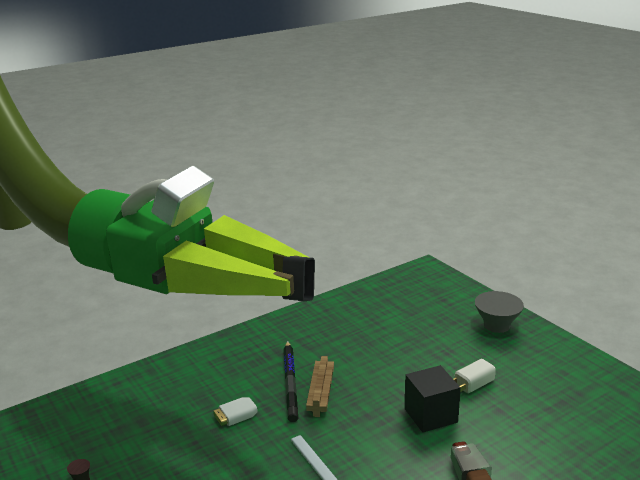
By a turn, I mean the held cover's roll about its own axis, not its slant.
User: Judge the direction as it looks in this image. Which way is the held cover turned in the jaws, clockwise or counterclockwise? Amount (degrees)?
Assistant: 23 degrees clockwise
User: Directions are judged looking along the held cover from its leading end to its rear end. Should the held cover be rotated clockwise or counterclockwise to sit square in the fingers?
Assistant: Counterclockwise
